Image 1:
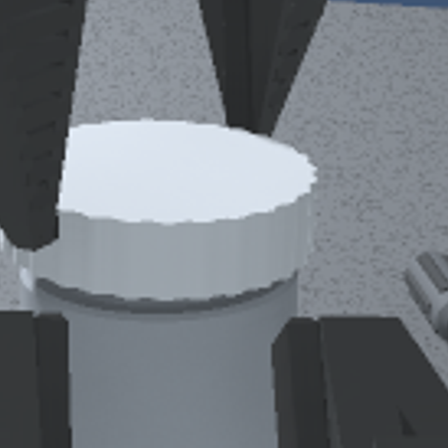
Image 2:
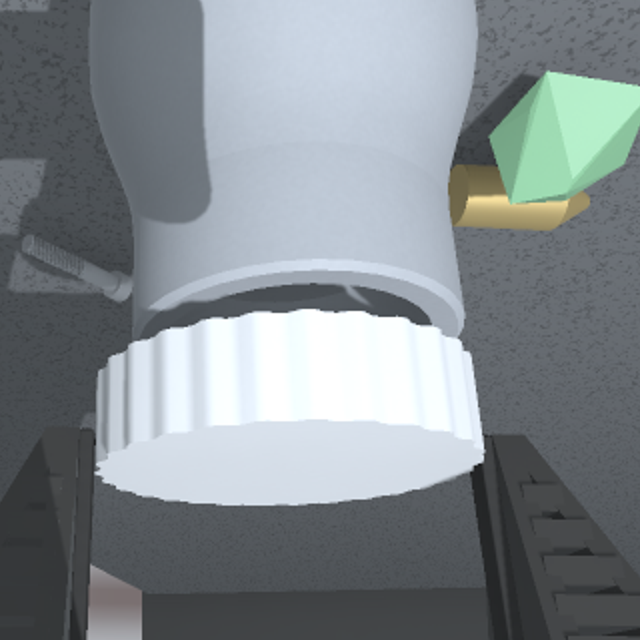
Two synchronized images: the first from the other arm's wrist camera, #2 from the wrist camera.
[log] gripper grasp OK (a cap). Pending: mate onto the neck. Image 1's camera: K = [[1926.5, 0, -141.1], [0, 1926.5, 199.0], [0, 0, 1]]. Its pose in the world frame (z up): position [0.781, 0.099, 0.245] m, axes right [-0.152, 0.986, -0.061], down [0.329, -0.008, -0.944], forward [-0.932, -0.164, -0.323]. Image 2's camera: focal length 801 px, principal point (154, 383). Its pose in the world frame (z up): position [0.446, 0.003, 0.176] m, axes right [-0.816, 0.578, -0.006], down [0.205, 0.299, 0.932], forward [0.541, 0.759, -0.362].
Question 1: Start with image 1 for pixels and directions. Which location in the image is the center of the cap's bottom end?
(154, 239)
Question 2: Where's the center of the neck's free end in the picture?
(157, 263)
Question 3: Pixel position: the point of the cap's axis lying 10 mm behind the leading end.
(156, 180)
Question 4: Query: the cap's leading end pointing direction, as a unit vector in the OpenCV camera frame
[0.03, 0.94, 0.34]
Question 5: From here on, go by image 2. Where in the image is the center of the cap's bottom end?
(278, 384)
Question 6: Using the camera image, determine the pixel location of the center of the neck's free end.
(293, 346)
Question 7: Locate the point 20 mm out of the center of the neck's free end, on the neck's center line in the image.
(302, 491)
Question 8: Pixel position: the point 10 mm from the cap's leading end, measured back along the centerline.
(282, 456)
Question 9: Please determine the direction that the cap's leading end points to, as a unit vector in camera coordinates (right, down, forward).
[0.00, -0.95, 0.32]
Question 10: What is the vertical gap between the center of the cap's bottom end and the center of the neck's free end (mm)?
5 mm
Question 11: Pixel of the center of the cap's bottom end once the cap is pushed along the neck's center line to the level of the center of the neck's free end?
(276, 350)
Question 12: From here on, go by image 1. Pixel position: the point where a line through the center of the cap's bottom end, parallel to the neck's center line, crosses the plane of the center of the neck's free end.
(155, 269)
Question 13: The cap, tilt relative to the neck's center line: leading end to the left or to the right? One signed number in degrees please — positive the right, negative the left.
-2
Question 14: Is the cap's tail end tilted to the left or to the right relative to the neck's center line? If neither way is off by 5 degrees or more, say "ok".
ok
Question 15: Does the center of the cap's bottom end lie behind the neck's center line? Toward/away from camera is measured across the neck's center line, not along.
No
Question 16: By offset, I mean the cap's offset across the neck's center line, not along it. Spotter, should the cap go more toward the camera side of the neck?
No
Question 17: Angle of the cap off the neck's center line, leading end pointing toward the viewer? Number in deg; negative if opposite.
-1
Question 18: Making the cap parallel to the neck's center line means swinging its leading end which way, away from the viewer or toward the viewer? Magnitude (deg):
Toward, 1 degree
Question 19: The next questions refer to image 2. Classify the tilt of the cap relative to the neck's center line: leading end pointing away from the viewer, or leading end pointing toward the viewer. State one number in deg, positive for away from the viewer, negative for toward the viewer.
-2
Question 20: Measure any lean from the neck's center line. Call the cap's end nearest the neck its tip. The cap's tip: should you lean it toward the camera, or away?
away
